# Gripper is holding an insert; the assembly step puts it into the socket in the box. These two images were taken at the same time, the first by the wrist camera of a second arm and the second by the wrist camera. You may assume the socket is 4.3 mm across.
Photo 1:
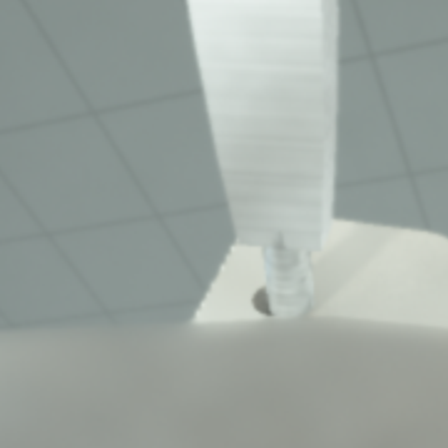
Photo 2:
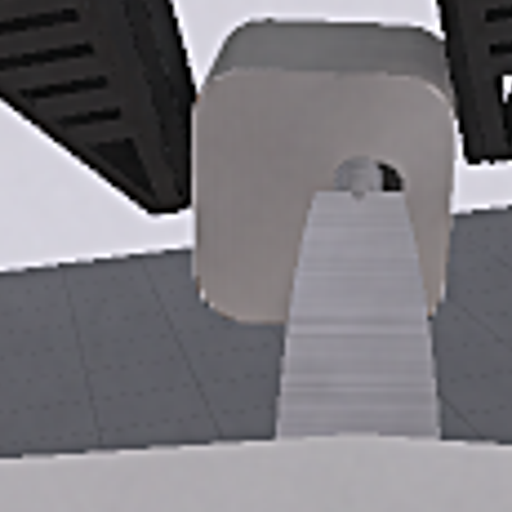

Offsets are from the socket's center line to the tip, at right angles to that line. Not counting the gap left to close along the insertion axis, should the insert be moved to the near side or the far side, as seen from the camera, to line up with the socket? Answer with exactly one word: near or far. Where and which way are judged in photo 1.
far
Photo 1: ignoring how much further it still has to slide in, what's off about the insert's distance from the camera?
it's too close
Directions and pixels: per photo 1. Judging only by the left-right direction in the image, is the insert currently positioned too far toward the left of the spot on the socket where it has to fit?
No
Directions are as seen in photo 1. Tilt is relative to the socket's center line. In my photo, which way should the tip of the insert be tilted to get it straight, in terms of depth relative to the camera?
Away from the camera
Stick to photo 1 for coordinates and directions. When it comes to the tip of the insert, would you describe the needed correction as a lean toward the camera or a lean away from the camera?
Away
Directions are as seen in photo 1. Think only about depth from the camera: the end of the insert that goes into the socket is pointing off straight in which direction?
Toward the camera
